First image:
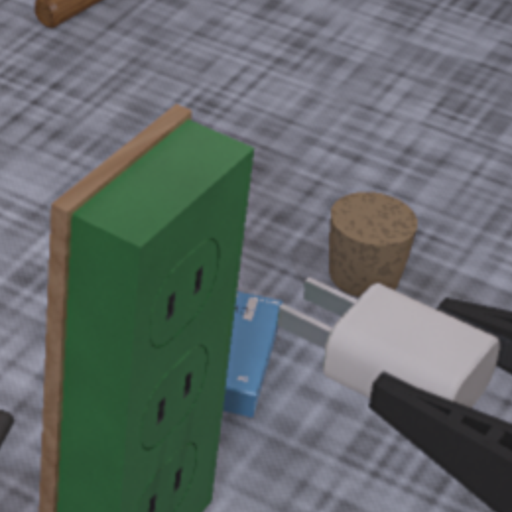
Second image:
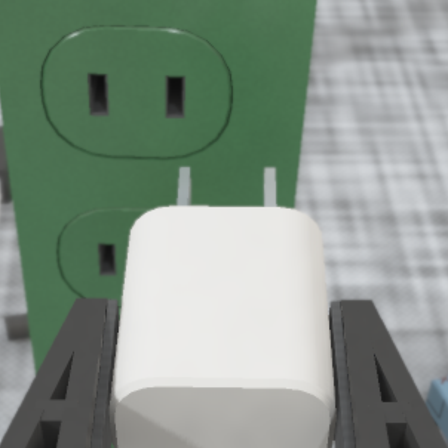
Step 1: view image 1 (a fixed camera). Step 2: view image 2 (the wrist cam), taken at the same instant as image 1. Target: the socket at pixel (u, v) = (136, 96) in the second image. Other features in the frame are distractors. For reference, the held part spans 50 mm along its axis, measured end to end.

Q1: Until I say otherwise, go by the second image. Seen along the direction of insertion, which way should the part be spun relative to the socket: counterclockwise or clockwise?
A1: It should be spun clockwise.
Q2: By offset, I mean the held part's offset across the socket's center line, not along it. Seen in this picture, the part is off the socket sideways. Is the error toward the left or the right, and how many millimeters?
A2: Toward the right, 15.1 mm
